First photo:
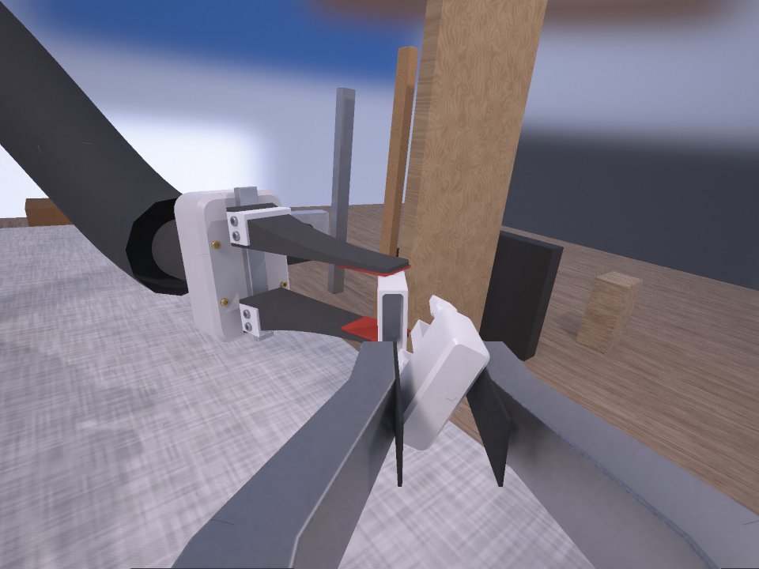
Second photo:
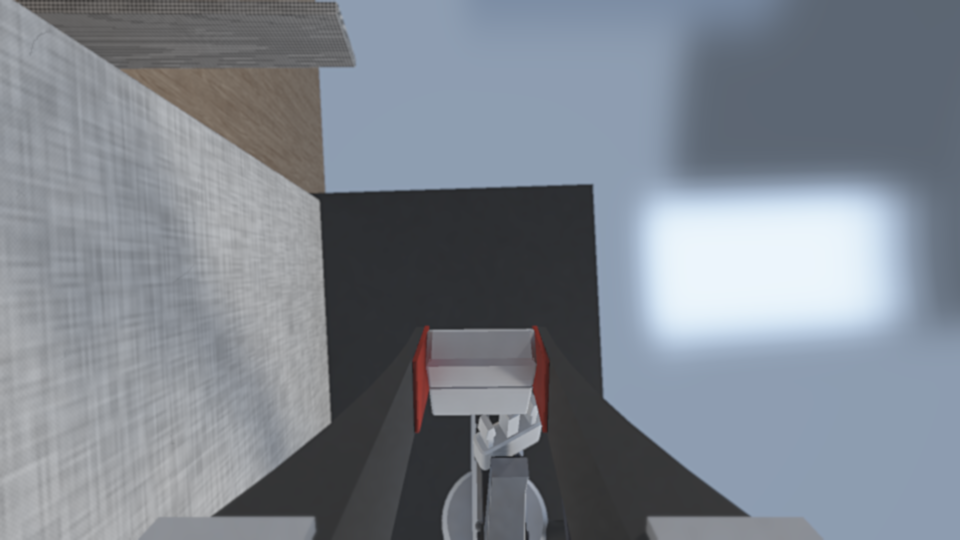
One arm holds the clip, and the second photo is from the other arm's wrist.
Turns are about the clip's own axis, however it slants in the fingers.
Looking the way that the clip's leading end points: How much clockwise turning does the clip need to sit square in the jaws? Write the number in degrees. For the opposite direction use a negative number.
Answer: -28
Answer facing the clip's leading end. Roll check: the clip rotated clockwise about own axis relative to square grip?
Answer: no
